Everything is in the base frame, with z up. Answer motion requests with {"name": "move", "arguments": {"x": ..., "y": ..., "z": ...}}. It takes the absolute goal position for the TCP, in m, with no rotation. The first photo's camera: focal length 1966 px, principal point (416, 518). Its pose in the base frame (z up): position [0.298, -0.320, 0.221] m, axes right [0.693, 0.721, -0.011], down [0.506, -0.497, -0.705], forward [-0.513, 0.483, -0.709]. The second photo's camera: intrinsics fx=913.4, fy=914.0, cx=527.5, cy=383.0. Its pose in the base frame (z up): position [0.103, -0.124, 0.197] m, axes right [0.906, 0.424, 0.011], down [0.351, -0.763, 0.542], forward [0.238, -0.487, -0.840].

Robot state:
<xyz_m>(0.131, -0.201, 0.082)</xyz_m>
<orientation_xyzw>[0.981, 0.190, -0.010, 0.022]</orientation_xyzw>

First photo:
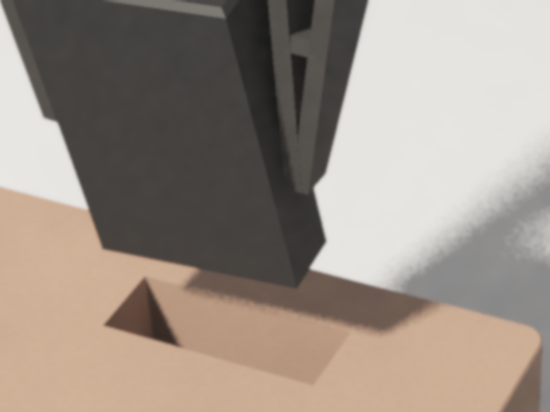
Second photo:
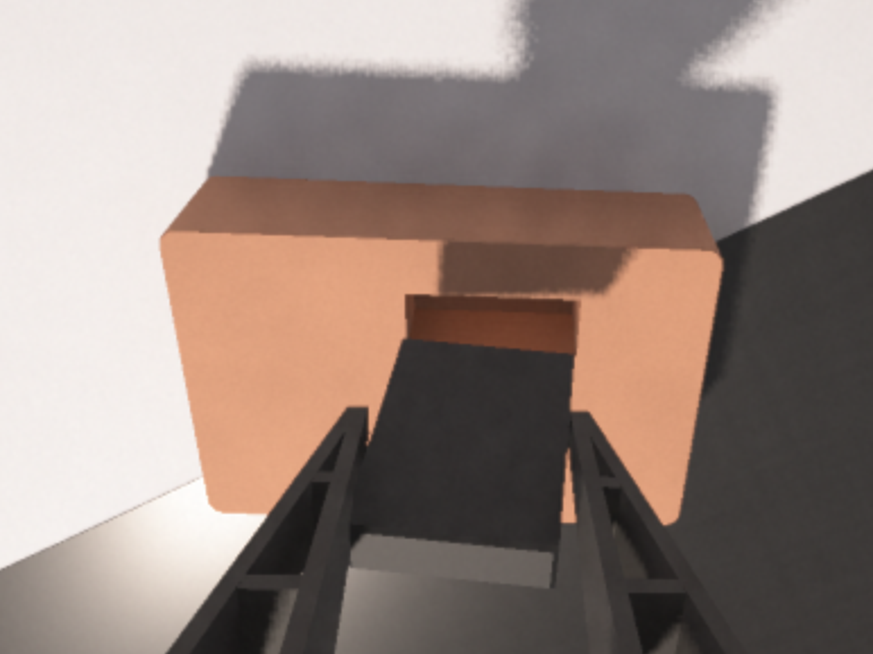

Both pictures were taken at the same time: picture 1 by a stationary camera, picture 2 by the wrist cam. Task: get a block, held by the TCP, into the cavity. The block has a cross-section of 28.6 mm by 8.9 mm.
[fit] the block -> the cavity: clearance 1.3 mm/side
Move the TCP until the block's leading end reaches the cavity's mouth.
{"name": "move", "arguments": {"x": 0.131, "y": -0.201, "z": 0.069}}
